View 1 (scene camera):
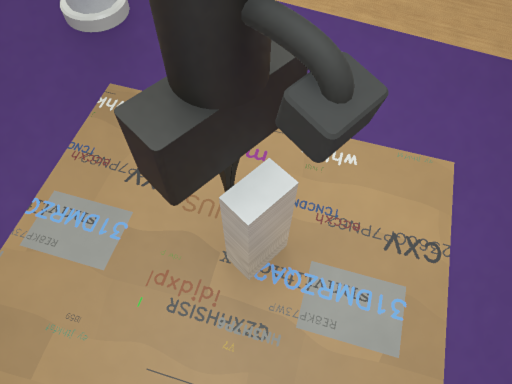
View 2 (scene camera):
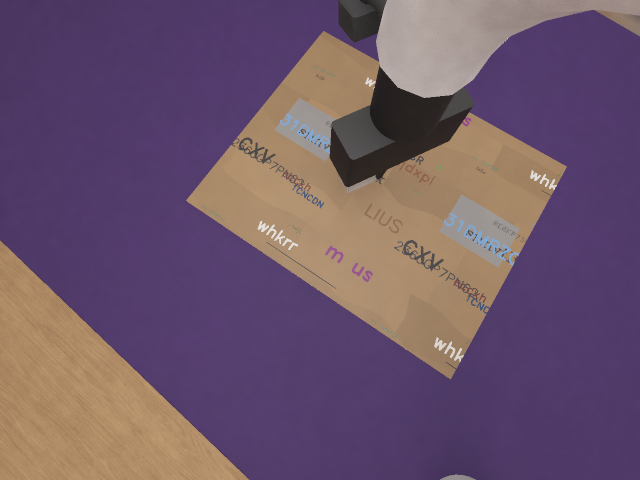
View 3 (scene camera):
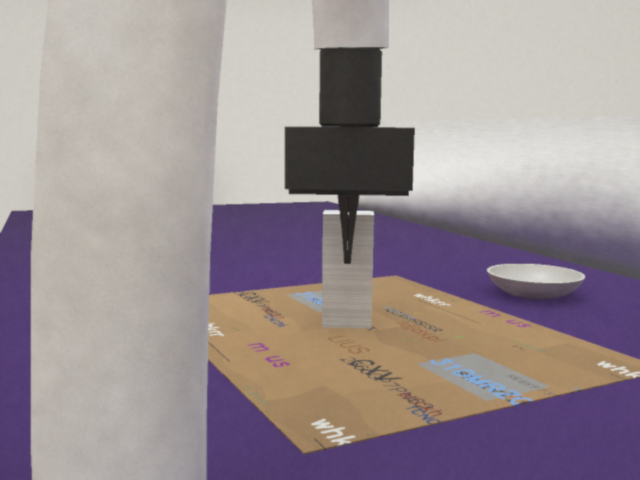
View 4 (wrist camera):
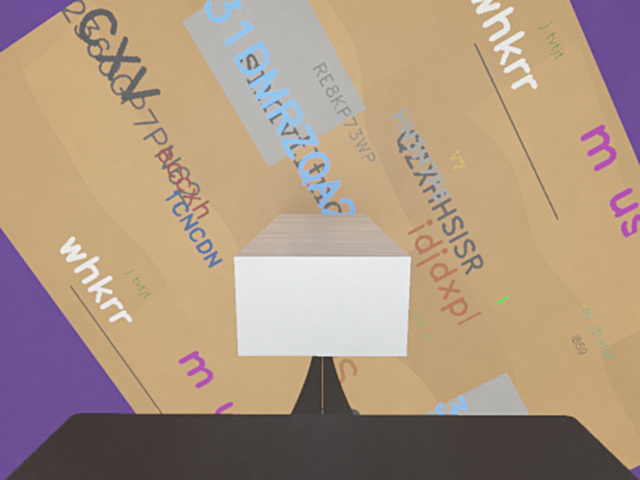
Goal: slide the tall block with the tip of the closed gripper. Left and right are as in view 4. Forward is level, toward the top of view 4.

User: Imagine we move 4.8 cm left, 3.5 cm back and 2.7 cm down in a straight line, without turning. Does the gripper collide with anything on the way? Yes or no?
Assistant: No
